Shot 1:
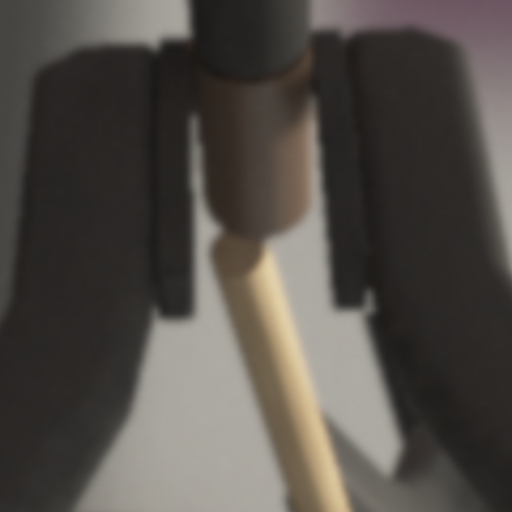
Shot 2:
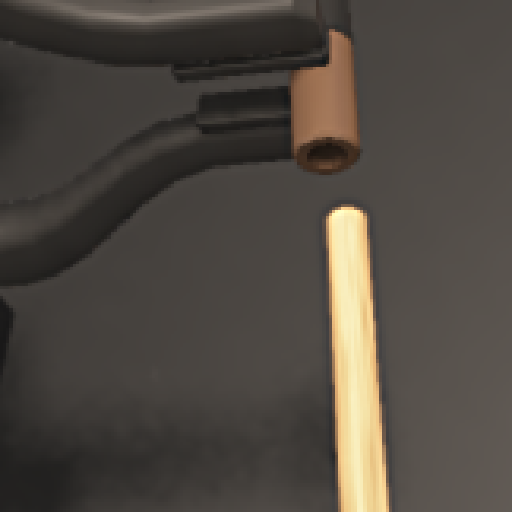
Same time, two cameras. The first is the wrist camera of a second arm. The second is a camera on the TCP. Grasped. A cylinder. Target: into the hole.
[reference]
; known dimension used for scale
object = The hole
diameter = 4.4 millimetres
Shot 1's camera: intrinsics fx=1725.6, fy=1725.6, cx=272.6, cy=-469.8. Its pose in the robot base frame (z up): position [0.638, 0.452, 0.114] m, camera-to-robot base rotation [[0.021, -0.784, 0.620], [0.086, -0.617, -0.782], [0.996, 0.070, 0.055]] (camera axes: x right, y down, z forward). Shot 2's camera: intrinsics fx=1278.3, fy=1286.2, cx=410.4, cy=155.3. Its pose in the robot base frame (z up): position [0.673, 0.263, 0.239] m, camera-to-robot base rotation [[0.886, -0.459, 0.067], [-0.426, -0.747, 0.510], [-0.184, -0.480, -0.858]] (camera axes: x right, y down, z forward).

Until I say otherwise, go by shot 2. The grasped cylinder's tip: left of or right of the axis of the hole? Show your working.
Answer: Tip at [346, 221], hole at [326, 156]
Gap along the axis ≈ 7.7 mm
Pushed straight in, it lands at [342, 162]
Its miss has a component of 14.9 px right
Scale that way ≈ 9.26 px/mm
Offset = 14.9 / 9.26 = 1.6 mm
Final answer: right
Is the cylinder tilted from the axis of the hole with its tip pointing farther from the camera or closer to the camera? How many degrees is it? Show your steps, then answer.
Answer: If it were straight, the cylinder would be seen about 56° from end-on
It's seen about 47° from end-on
Its rear end leans 56 - 47 = 9° closer to the camera, so its tip points farther from the camera
Final answer: 9 degrees farther
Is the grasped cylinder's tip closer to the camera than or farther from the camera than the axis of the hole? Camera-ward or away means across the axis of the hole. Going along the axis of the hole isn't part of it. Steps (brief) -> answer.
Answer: Shot 2: tip at [346, 221], hole at [326, 156]
Shot 1: tip at [237, 250], hole at [258, 194]
Let g be the gap along the axis, d the offset away from shot 2's camera, and s the offset to the right in shot 2
s ≈ 1.6 mm
In shot 2 it looks 7.0 mm out along the axis: 0.8 g + 0.6 d = 7.0
In shot 1 it looks -1.6 mm across the axis (right is positive): -0.99 d - 0.17 s = -1.6
Solving: g = 7.7 mm, d = 1.3 mm
Final answer: farther
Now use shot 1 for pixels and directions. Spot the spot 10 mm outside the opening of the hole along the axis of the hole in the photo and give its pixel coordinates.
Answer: [262, 287]
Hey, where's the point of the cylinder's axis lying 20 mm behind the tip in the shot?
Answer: [287, 407]
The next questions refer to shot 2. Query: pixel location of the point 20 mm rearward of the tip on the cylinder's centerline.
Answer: [356, 379]
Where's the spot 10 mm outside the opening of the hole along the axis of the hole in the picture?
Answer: [331, 234]
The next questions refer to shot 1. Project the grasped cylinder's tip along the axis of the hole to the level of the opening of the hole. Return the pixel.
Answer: [233, 177]
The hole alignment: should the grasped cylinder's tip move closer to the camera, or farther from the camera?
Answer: closer
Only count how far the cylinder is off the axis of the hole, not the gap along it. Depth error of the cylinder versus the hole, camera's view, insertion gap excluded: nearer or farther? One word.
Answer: farther
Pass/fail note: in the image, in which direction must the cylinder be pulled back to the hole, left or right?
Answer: Right
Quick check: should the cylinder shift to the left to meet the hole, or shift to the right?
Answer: It should shift to the right.
